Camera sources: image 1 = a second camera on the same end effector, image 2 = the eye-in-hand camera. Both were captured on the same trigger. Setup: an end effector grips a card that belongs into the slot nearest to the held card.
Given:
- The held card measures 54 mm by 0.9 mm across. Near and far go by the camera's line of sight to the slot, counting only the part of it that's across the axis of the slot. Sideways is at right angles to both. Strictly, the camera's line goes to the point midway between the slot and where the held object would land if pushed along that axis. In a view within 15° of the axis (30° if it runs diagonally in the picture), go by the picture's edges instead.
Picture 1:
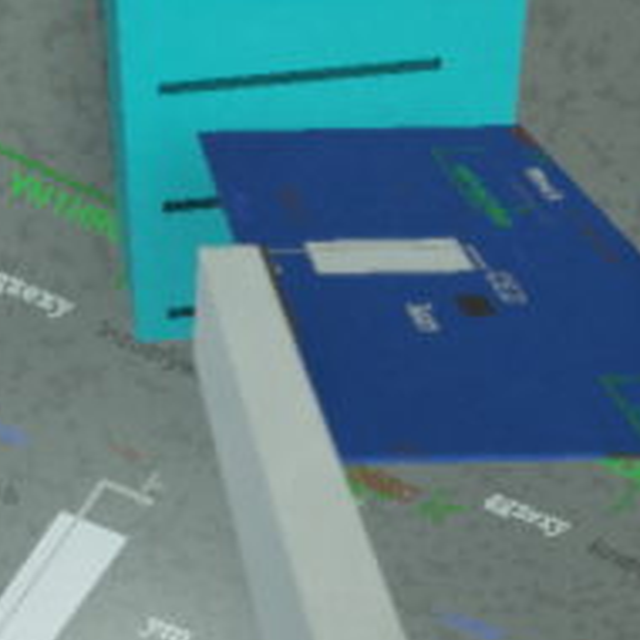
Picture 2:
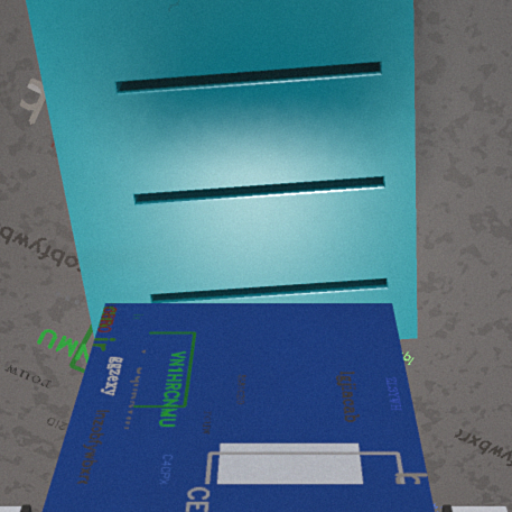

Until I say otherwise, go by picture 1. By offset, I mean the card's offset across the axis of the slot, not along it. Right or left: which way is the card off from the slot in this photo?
It's off to the right.
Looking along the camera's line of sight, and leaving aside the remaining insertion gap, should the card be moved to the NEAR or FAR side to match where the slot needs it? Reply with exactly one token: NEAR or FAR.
FAR
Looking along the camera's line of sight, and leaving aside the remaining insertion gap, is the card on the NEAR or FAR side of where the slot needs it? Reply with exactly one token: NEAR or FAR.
NEAR
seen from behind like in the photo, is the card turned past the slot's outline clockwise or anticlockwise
clockwise
